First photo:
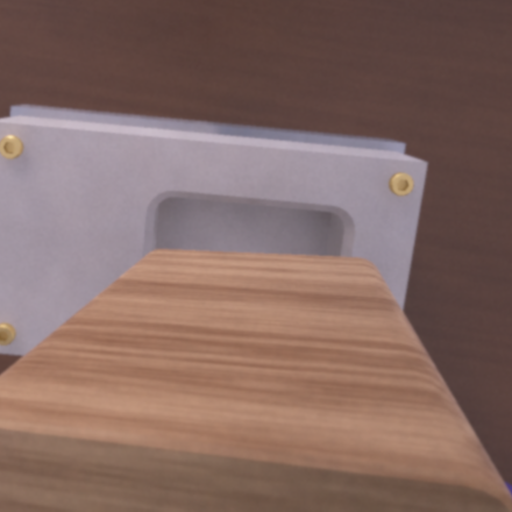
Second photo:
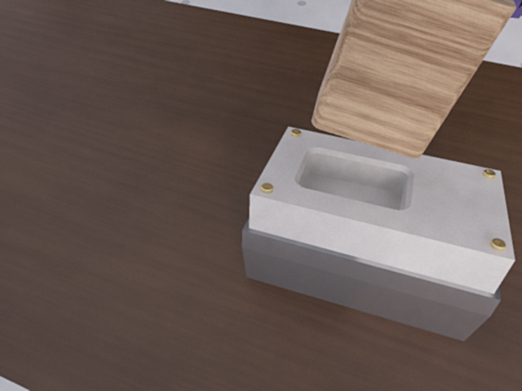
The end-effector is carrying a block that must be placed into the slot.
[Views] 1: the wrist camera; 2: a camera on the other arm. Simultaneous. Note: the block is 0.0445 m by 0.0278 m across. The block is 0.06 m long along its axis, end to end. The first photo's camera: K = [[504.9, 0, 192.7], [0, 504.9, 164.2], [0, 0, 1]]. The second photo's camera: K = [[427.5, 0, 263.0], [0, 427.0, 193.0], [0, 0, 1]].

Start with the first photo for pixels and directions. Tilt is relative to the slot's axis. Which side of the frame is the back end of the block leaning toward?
Left

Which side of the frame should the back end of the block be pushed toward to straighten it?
Right

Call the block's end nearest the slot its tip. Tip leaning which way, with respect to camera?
Away from the camera.

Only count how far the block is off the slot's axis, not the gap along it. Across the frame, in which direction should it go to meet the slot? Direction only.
right

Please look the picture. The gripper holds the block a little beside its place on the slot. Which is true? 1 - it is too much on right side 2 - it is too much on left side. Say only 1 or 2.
2

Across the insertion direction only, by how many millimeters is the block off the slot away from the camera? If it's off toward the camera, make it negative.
+2.6 mm

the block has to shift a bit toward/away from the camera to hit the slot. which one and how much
toward, 2.6 mm

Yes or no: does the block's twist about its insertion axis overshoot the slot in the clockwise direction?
No
